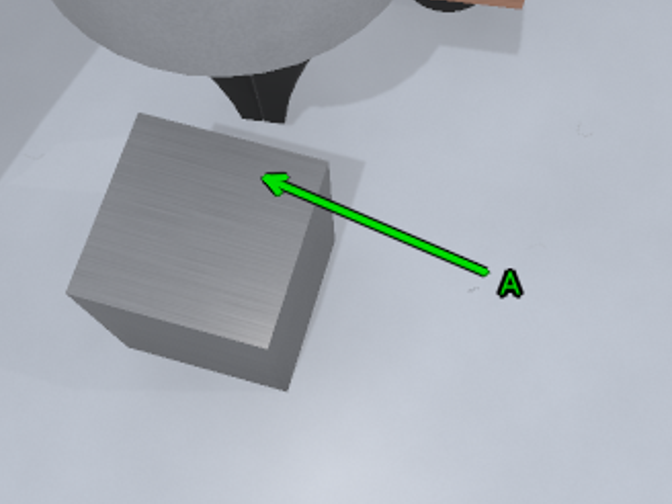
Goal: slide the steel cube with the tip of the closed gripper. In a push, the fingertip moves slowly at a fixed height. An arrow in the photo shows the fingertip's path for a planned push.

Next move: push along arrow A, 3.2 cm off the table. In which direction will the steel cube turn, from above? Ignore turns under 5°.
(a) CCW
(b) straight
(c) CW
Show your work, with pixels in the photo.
The push goes from (484, 272) to (266, 178).
In the photo, it goes mostly left.
The center of mass is at (218, 263). Projected to the push's height, it's at (211, 249).
The push's line passes above the center of mass.
Pushing left, above the center of mass, turns it counterclockwise.
Answer: a
